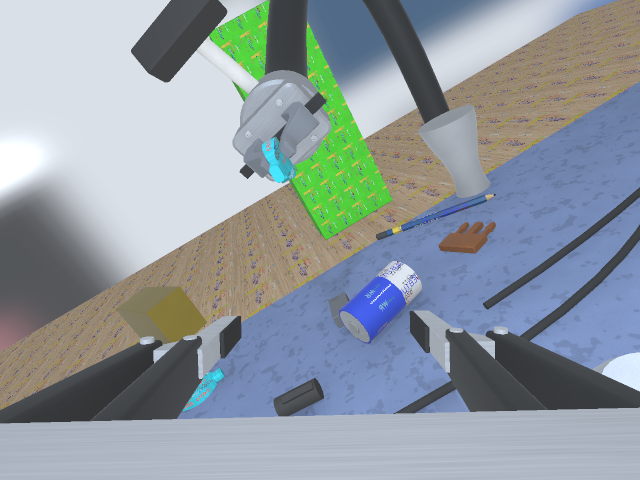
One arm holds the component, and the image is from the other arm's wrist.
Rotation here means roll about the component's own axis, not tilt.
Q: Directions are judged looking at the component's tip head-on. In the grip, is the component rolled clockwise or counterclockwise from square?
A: Clockwise
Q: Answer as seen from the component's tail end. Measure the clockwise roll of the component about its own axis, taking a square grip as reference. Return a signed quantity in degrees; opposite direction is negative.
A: -15
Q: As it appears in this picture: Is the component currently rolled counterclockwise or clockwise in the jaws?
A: Clockwise
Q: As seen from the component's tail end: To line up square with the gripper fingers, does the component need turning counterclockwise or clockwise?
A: Clockwise
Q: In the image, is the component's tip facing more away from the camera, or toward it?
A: Toward
